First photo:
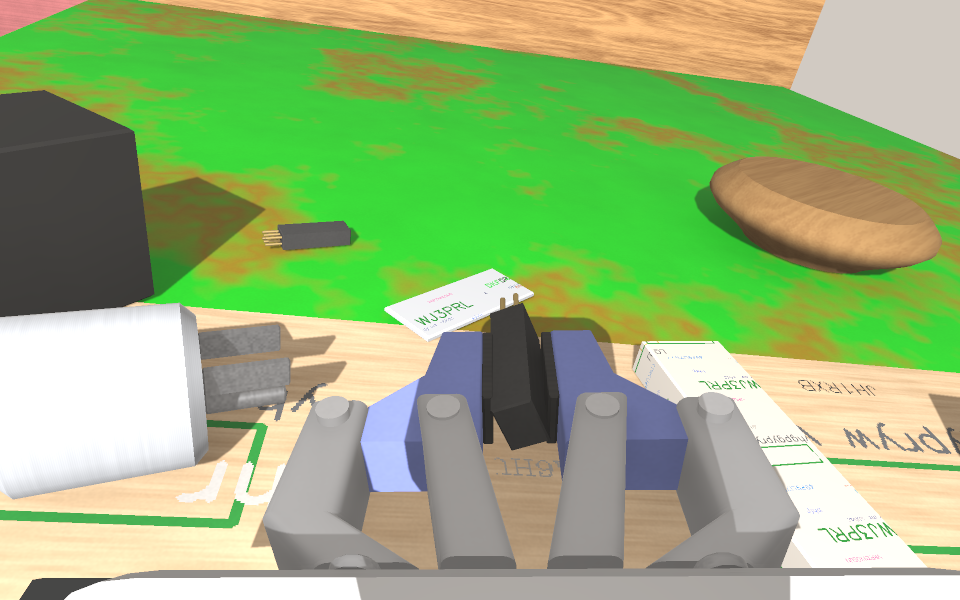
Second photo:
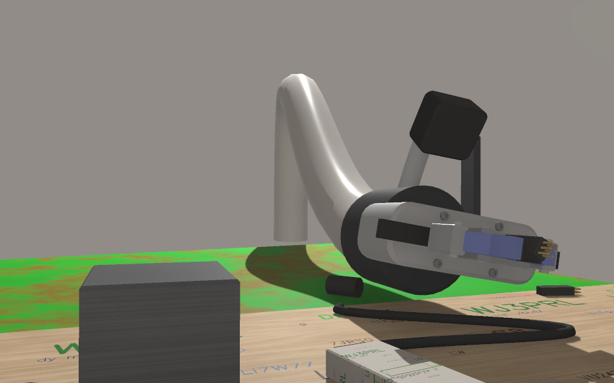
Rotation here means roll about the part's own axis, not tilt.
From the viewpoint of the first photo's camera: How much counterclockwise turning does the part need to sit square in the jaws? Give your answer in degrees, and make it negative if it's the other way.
-21
